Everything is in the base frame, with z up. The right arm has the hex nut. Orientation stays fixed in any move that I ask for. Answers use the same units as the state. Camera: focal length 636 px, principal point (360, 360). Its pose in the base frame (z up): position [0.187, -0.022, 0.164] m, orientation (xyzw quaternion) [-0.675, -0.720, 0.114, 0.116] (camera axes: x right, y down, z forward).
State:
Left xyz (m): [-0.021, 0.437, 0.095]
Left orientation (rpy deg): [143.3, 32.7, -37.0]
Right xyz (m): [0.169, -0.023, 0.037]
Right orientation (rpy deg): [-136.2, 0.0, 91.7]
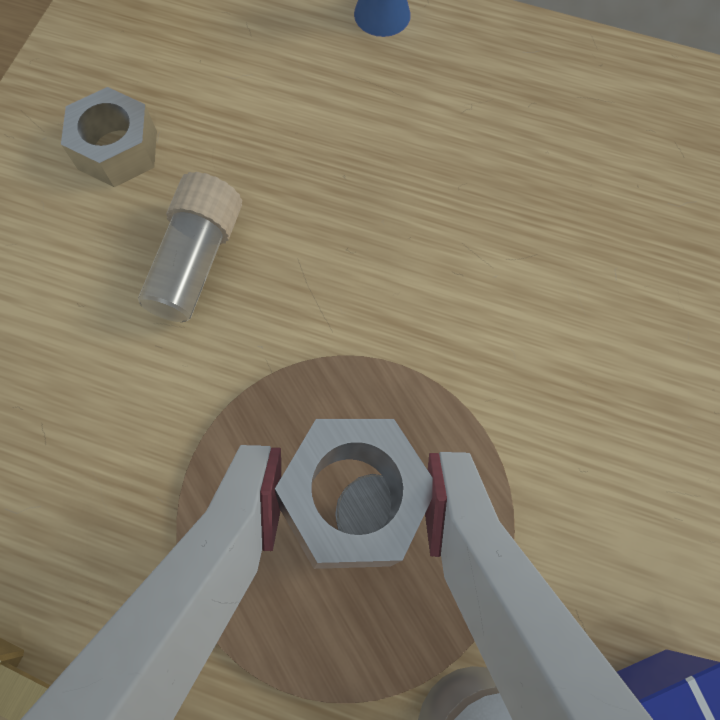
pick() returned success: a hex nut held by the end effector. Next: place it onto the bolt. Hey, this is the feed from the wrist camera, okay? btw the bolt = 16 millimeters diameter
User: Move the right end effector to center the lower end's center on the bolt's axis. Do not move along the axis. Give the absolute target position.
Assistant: [0.171, -0.018, 0.037]
